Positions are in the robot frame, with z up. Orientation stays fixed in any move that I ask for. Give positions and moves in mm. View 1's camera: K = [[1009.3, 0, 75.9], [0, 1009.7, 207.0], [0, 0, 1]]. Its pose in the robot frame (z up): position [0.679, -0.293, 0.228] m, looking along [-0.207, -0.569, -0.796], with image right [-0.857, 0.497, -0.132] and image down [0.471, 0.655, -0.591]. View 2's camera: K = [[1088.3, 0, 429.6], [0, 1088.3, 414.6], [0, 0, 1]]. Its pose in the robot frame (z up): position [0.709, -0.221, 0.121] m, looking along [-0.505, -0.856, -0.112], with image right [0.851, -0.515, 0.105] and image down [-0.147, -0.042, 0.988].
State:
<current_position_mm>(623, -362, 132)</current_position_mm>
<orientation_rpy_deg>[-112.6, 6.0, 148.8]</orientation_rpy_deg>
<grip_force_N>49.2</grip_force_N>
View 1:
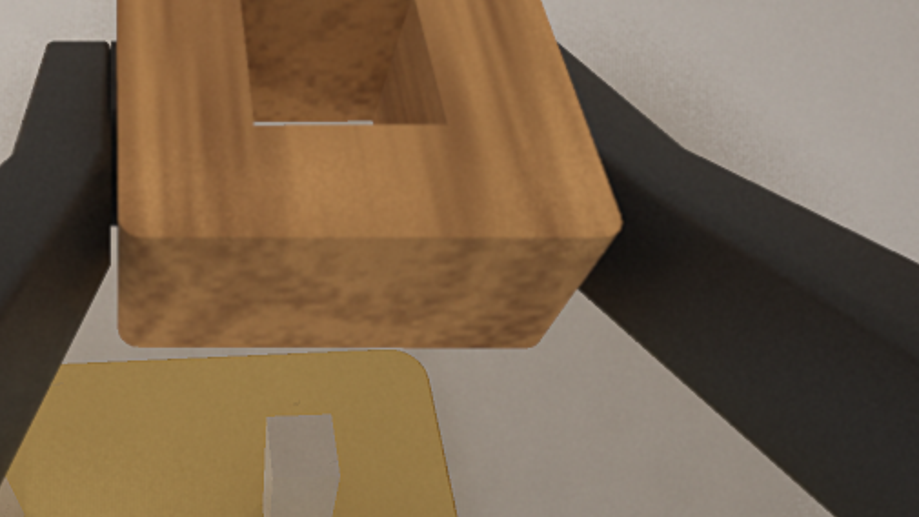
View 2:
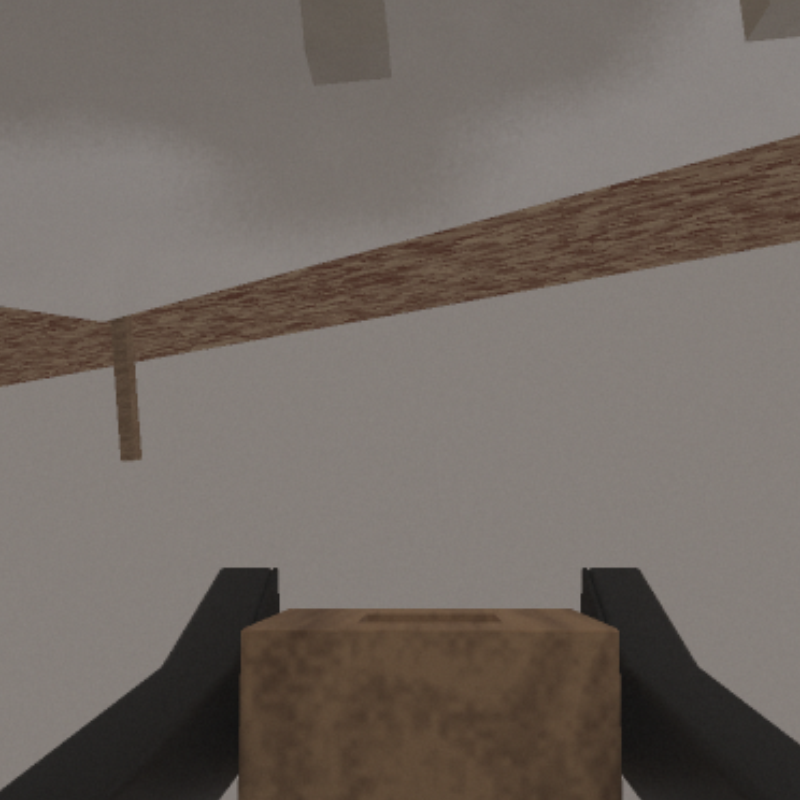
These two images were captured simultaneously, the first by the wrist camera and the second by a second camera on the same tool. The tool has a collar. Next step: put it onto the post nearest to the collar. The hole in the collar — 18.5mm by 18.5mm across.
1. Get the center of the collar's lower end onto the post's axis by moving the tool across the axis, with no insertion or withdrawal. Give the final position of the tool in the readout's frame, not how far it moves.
(620, -361, 132)
